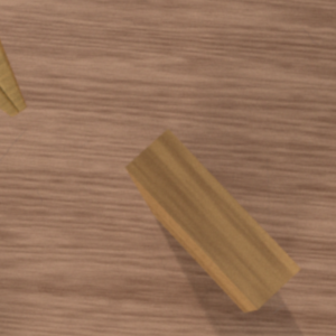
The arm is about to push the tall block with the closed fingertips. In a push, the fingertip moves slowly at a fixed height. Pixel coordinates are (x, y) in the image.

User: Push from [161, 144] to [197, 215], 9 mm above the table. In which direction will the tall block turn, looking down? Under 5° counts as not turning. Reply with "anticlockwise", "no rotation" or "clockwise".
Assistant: no rotation
